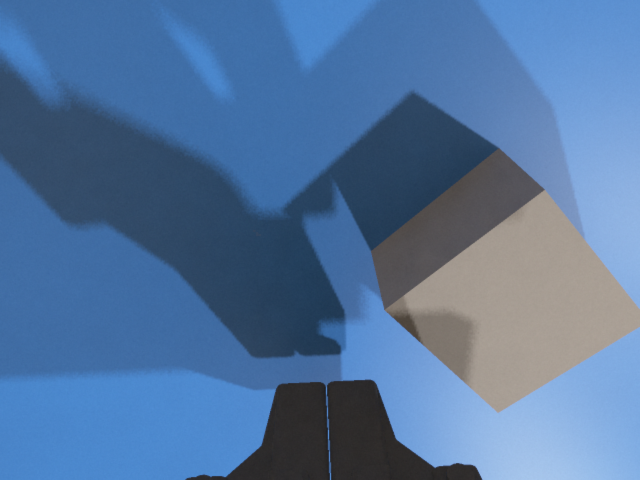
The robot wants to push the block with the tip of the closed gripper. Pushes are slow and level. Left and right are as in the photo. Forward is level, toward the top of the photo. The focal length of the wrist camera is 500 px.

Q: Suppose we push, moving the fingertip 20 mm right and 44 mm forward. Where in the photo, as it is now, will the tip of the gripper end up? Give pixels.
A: (439, 226)

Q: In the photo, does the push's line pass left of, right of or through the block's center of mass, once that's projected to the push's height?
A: Left of it

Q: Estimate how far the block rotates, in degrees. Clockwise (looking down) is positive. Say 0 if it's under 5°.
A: 33
